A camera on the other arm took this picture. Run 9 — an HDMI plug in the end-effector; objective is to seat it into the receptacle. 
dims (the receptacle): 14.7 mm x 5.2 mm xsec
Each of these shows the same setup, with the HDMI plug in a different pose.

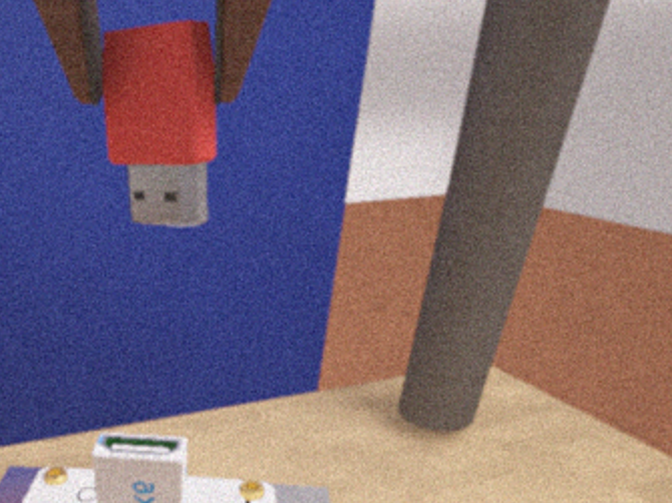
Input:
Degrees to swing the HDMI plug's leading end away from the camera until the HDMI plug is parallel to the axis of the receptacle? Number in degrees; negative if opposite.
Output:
1
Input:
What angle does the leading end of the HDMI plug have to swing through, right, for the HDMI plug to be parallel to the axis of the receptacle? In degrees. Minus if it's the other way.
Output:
-3
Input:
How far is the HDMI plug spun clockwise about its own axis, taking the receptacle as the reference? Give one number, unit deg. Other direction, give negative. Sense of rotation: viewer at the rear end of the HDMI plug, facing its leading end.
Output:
29

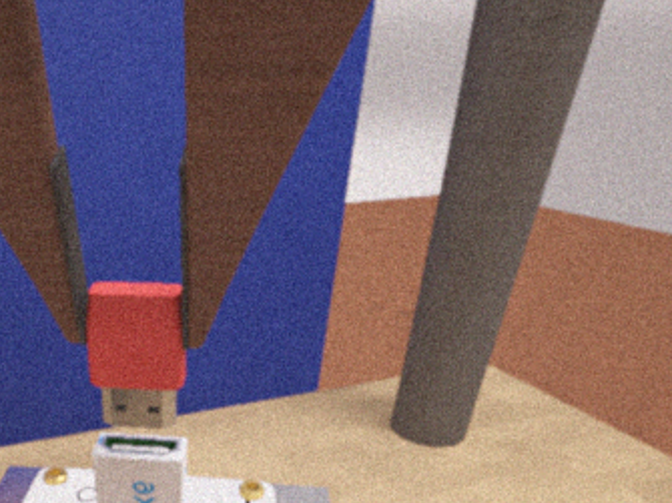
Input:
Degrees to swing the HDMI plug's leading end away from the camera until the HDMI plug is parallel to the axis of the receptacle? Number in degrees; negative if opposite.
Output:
0
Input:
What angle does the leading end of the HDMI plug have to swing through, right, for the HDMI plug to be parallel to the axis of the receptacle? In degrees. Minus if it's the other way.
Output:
0
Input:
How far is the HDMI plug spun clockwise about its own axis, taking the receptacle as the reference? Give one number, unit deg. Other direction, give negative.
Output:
0

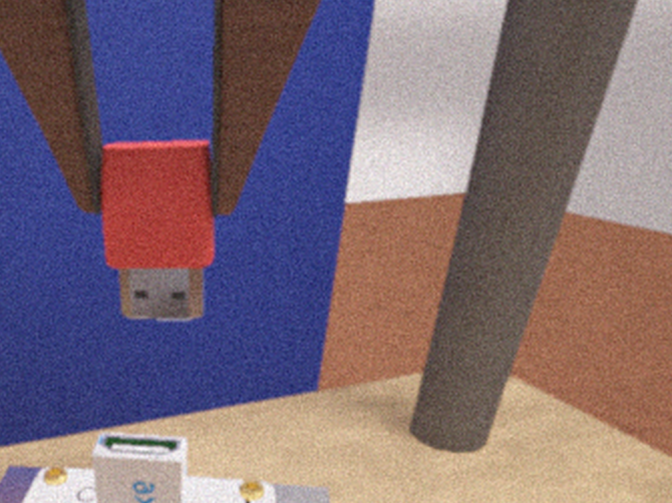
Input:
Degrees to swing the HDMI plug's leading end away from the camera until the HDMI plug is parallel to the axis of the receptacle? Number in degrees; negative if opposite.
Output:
0
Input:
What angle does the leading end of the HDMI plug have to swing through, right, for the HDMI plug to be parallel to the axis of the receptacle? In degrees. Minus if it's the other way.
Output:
-2
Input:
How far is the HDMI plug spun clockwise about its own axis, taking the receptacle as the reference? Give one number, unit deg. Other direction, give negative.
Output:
1

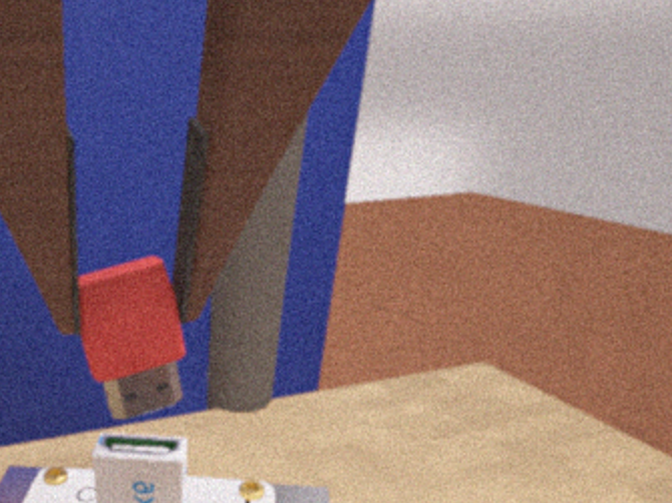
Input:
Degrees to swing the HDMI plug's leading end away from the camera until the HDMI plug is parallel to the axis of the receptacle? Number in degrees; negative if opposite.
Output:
2
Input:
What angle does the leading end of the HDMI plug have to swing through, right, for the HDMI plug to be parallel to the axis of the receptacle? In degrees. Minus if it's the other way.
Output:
-10
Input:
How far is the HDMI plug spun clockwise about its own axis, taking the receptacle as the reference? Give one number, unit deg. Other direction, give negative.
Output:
-24

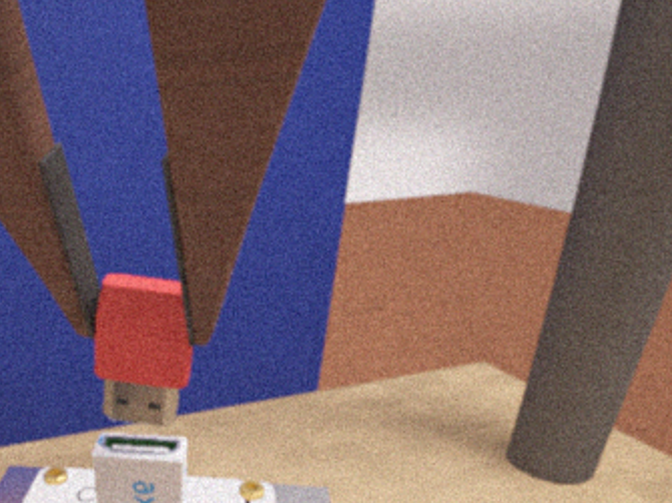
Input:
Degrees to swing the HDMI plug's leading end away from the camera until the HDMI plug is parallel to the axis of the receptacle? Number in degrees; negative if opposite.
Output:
0
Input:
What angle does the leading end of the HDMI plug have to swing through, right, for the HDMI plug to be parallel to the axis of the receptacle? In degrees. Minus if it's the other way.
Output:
6
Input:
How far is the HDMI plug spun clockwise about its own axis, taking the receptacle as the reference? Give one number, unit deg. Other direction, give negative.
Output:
1

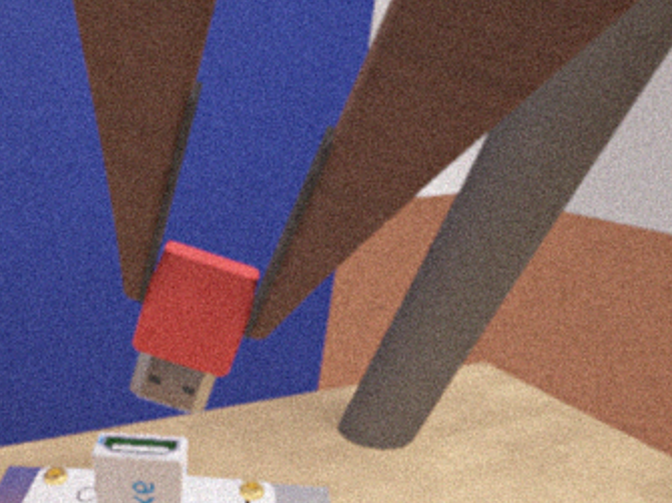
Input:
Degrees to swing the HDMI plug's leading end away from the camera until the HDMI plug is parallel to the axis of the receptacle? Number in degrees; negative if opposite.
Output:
-2
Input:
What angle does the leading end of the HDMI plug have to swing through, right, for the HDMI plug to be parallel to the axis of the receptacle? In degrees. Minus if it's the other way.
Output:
16
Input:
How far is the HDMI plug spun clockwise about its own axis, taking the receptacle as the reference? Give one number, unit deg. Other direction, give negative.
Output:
0

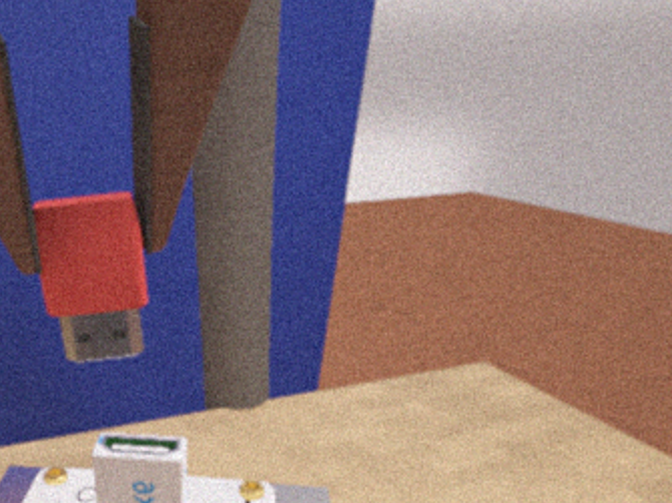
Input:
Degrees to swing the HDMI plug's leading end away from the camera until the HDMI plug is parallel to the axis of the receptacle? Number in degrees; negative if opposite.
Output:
1
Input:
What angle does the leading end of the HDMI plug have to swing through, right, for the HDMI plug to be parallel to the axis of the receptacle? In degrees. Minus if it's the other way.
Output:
-5
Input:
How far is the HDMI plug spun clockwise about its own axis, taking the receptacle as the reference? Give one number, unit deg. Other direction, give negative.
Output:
-10
